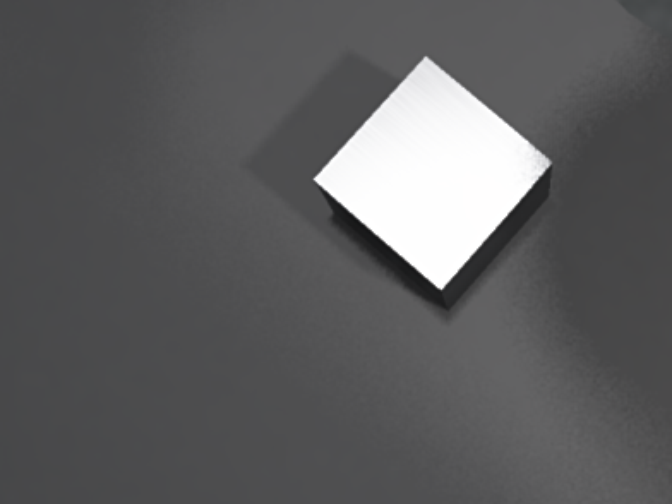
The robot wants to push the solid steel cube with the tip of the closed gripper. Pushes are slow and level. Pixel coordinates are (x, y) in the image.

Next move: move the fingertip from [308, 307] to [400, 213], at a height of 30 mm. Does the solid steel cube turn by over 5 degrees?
No
